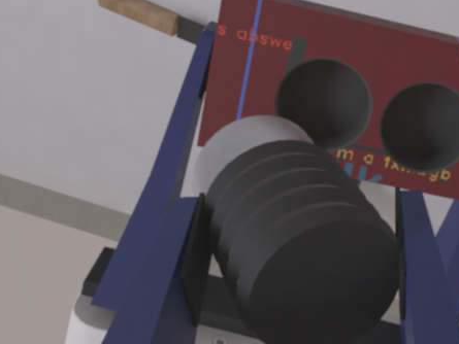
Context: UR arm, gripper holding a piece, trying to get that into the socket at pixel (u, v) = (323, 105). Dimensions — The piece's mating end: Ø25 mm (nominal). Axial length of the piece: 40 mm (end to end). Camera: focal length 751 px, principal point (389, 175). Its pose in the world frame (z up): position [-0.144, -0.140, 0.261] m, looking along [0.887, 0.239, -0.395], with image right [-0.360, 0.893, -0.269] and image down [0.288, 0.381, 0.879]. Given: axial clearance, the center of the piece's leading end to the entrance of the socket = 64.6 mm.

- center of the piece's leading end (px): (255, 170)
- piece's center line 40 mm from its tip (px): (327, 289)
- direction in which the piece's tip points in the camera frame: [-0.42, -0.47, 0.78]
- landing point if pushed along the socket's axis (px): (280, 93)
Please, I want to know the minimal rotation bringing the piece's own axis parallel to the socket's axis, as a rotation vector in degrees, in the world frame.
[16, 0, 18]
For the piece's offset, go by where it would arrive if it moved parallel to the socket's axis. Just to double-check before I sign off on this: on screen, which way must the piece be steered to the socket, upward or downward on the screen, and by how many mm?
Downward, 3.9 mm
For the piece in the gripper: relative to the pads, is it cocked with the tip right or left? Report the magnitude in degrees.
left, 23°
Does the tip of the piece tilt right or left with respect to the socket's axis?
left
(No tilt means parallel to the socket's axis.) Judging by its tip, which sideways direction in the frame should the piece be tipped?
Right
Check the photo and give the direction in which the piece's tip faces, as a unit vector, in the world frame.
[0.71, -0.37, -0.60]
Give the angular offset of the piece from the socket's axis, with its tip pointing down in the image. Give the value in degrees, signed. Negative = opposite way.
-10
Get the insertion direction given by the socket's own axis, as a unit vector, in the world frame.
[0.76, 0.04, -0.65]
